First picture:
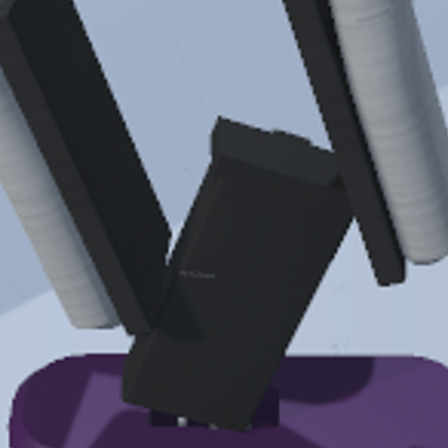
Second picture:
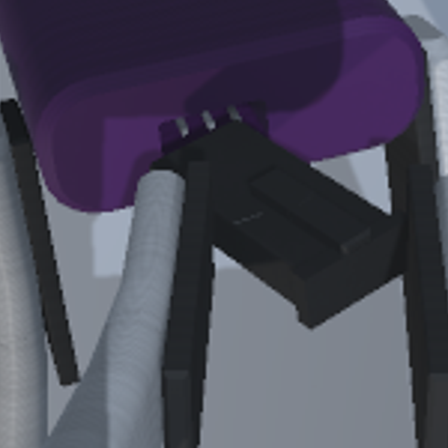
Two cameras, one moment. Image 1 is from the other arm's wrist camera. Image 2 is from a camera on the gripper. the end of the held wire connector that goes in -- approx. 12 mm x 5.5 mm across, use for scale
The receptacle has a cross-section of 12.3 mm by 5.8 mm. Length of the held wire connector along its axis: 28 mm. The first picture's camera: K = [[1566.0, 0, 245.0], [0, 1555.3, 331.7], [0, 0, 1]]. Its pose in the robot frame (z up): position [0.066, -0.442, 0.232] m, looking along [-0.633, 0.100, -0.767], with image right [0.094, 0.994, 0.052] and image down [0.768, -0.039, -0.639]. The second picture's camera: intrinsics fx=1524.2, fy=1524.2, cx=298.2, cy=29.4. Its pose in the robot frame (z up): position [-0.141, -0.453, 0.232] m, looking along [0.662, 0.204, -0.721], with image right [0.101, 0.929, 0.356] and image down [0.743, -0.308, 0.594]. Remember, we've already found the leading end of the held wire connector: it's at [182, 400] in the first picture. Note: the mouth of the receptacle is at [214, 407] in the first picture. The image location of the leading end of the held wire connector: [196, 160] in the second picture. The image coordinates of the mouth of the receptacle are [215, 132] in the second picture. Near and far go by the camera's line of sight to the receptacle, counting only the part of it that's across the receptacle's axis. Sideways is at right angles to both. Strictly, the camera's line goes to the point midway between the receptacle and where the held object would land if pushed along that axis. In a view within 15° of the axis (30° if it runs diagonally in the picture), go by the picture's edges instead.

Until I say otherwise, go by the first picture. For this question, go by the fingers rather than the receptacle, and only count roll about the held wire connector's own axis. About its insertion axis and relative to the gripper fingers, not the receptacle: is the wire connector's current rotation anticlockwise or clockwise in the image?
anticlockwise

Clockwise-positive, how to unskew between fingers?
+9°

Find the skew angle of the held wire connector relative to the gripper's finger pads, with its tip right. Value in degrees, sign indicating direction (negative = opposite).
-38

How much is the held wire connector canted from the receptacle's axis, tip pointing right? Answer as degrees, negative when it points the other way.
-21

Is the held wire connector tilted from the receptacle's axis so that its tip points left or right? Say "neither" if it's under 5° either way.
left

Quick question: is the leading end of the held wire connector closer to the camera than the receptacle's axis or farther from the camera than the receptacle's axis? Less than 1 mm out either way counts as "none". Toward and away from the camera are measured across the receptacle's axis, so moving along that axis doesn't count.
closer

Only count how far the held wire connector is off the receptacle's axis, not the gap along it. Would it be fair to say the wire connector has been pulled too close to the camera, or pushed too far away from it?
pulled

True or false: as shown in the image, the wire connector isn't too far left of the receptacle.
False

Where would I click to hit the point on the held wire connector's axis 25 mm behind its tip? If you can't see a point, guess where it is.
[283, 186]

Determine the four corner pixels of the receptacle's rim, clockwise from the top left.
[150, 387], [278, 387], [280, 427], [147, 427]

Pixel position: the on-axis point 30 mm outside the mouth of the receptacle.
[211, 131]

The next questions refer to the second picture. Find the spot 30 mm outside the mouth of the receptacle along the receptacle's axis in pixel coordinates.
[296, 288]

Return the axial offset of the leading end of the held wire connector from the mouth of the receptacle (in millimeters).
2.2 mm

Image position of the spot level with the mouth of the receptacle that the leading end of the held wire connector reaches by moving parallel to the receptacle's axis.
[191, 150]

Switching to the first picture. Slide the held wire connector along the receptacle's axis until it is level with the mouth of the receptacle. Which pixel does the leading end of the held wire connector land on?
[183, 418]
